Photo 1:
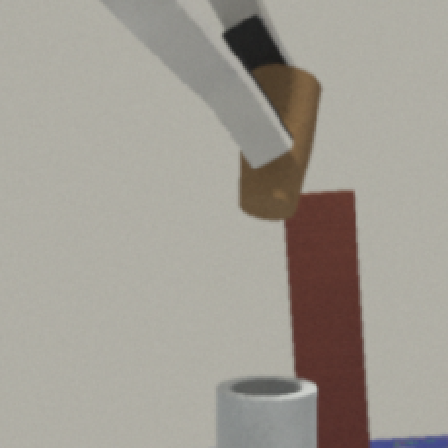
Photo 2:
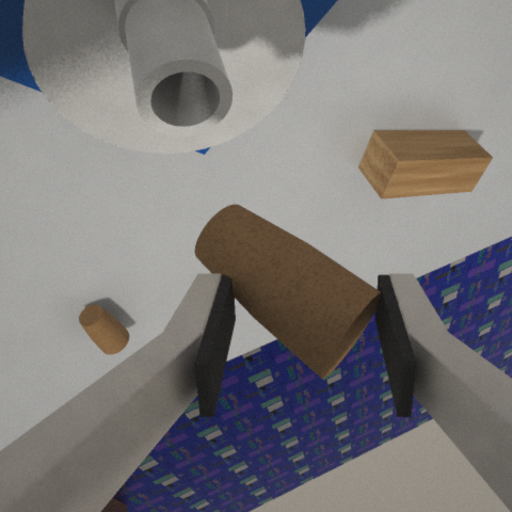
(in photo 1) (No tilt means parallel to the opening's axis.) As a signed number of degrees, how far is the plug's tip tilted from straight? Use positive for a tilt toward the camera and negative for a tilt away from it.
+32.3°
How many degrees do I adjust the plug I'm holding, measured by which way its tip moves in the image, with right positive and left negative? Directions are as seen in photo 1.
7.3°
